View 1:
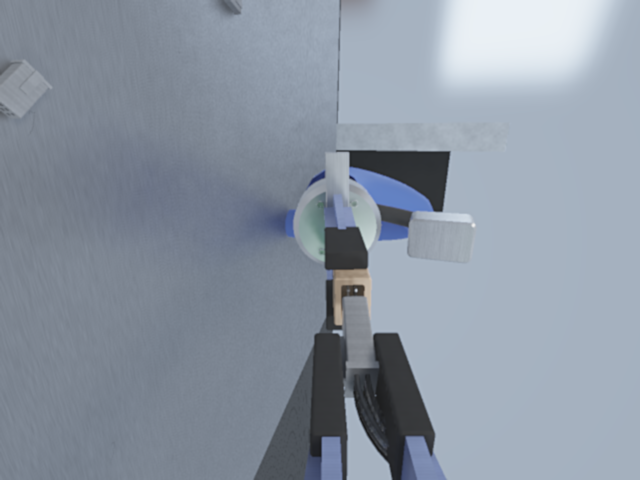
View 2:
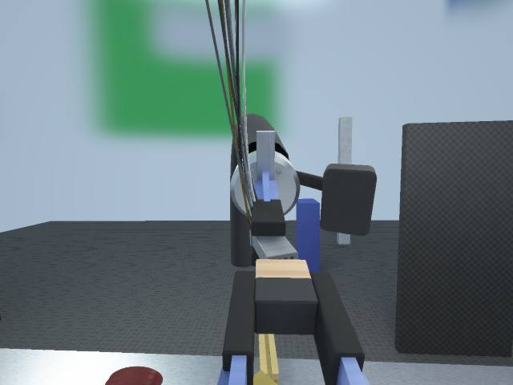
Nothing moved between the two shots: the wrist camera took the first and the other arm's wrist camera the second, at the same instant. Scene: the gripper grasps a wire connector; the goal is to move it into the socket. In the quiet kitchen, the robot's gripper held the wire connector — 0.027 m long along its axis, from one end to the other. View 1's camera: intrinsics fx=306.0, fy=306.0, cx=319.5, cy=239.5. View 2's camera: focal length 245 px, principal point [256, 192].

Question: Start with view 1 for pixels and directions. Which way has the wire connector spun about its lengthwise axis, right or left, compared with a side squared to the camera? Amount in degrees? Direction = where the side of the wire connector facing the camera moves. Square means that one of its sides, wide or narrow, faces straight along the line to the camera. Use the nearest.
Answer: Right, 6°
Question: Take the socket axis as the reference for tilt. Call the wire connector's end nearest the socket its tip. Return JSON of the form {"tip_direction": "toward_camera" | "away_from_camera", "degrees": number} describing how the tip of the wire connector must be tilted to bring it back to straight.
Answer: {"tip_direction": "away_from_camera", "degrees": 17}
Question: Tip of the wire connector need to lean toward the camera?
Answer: No
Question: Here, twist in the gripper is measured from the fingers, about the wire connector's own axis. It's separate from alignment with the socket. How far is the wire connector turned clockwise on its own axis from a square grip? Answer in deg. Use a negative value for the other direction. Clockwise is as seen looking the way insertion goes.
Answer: 0
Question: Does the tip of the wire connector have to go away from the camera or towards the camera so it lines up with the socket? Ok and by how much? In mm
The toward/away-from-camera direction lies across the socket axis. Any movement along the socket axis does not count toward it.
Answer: Away, 1.7 mm
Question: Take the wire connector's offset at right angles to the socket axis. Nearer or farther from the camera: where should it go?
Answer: farther
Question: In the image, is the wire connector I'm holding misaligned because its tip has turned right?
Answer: Yes
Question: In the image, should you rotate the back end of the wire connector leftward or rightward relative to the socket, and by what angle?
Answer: Rightward, 3°
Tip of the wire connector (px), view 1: [353, 310]
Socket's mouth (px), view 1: [352, 302]
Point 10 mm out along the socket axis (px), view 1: [355, 317]
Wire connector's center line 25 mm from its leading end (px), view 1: [360, 376]
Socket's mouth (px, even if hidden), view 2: [280, 273]
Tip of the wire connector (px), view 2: [282, 262]
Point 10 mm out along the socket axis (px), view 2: [278, 259]
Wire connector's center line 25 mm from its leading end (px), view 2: [265, 236]
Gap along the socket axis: 8.0 mm
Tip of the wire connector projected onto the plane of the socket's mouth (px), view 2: [284, 273]
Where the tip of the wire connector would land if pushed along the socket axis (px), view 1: [352, 299]
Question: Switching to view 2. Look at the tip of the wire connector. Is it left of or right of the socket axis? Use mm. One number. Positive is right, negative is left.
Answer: 1.6
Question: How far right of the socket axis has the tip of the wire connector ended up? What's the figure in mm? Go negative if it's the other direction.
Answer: 1.6
